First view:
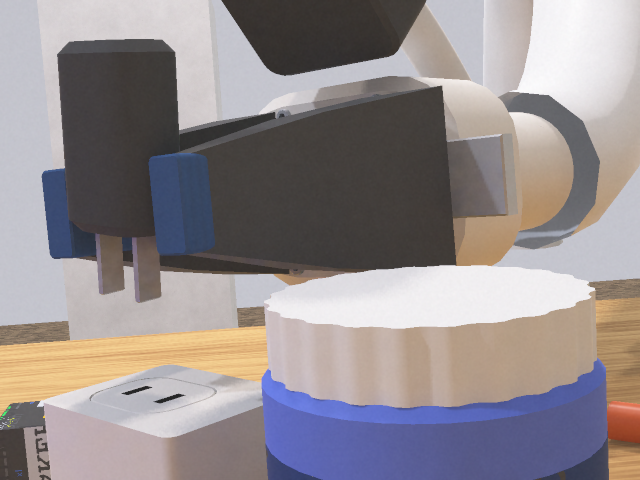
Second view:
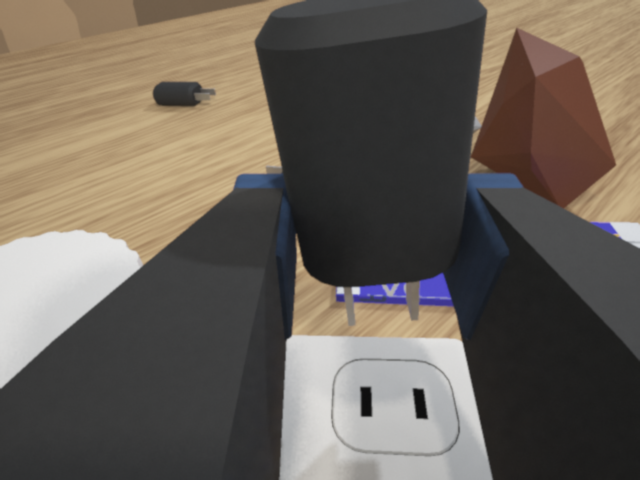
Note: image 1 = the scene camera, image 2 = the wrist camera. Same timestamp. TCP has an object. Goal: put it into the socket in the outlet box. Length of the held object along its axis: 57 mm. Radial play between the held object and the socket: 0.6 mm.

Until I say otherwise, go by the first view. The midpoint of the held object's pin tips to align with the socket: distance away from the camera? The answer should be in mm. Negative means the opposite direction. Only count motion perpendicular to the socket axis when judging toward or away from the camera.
6.5
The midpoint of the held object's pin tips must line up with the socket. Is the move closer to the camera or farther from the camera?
Farther
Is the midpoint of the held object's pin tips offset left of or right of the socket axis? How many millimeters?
Left, 3.3 mm
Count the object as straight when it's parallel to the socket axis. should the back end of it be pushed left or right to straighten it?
left
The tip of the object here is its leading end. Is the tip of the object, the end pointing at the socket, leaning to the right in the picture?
No
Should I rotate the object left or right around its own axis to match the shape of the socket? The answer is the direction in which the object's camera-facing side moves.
Left
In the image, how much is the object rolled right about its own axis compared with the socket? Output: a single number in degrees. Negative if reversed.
4
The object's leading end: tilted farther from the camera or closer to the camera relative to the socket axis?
Farther
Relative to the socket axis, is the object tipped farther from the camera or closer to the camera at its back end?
Closer
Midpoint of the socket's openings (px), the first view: x=153, y=394
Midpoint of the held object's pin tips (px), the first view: x=130, y=296
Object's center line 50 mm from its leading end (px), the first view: x=117, y=73
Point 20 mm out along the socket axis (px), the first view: x=145, y=312
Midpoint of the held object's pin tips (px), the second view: x=381, y=312
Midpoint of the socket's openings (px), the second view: x=392, y=402
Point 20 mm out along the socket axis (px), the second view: x=398, y=353
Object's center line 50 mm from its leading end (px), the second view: x=367, y=60
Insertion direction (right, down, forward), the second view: [0.06, 0.77, 0.64]
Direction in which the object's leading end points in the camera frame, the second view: [0.13, 0.77, 0.62]
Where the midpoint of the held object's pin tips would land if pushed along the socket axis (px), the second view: x=377, y=377
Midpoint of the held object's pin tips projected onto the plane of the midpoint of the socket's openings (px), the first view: x=139, y=403
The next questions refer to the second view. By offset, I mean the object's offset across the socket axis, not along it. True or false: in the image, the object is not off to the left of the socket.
False
